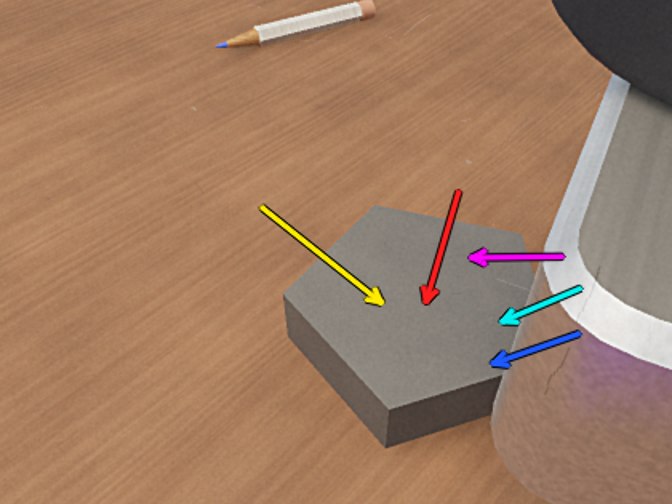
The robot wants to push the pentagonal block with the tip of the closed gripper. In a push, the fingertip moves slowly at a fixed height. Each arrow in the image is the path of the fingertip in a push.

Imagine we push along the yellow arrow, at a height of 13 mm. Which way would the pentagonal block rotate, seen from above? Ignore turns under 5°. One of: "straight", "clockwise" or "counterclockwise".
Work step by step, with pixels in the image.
The push goes from [262, 207] to [381, 302].
In the image, it goes mostly right.
The center of mass is at [421, 314]. Projected to the push's height, it's at [422, 309].
The push's line passes below the center of mass.
Pushing right, below the center of mass, turns it counterclockwise.
Answer: counterclockwise
